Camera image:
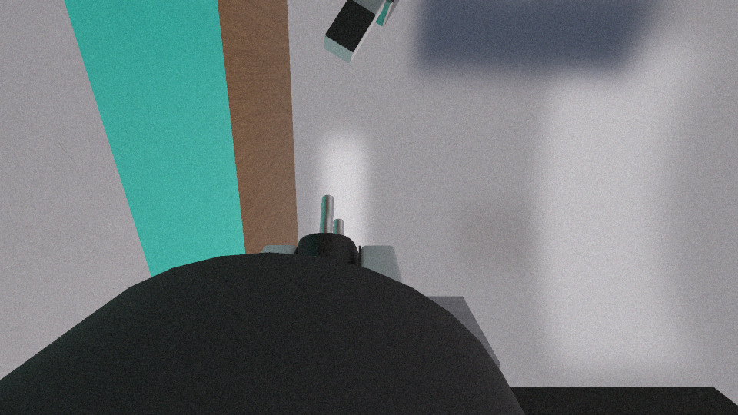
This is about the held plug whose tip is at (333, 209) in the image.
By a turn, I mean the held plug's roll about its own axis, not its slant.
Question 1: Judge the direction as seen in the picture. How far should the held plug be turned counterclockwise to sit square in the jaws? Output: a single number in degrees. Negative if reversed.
-8

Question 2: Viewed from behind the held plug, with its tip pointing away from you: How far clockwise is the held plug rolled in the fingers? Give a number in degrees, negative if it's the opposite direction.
-8

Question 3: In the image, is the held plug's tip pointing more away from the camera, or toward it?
Away

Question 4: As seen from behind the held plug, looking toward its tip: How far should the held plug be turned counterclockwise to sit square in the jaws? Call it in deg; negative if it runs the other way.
-8

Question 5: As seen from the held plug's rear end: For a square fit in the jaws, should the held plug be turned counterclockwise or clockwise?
Clockwise
